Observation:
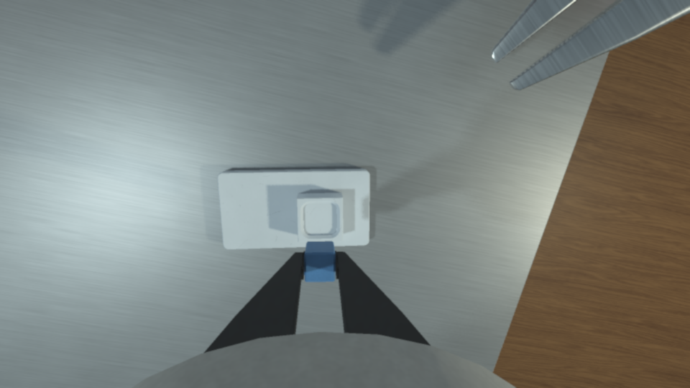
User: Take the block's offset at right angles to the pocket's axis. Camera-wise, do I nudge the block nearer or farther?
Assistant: nearer
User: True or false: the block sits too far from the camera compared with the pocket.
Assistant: True
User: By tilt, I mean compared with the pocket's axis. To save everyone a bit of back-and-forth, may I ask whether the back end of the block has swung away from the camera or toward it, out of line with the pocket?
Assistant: Toward
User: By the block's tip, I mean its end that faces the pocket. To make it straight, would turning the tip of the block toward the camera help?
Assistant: Yes
